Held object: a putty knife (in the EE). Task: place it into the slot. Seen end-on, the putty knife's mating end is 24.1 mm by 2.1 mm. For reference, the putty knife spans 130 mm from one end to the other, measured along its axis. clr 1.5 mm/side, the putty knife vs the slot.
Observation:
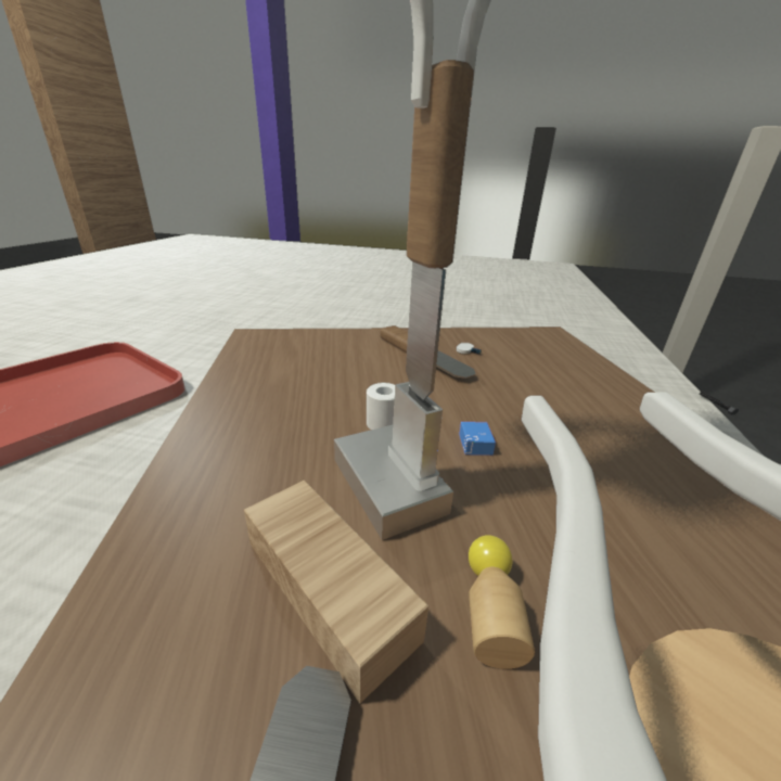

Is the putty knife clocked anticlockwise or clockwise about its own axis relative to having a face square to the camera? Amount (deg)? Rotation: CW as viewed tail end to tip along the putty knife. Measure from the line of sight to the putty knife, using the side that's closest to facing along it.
33° anticlockwise

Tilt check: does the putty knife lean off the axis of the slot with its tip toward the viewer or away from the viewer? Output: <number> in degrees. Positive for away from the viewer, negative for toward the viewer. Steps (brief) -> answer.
If it were straight, the putty knife would be seen about 61° from end-on
It's seen about 61° from end-on
Its tail end leans 61 - 61 = 0°
Answer: 0

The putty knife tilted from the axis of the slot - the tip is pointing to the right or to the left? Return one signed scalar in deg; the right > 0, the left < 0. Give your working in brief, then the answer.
Tip at [417, 394]
50 mm back along its center line: [426, 296]
If it were straight, that would be at [426, 296]
The difference has a component of 0.0 px to the left
At about 2.26 px/mm, that's 0.0 / 2.26 = 0.0 mm
Its tail end leans asin(0.0 / 50) = 0° that way
Answer: 0
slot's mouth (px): [417, 396]
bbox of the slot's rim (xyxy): [400, 384, 436, 410]
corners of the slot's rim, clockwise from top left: [400, 385], [409, 384], [436, 408], [427, 410]
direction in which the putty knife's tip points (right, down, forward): [-0.04, 0.88, 0.48]
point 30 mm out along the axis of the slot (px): [422, 341]
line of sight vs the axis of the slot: 61°
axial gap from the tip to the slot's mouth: 1.3 mm
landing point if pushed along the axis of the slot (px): [417, 396]
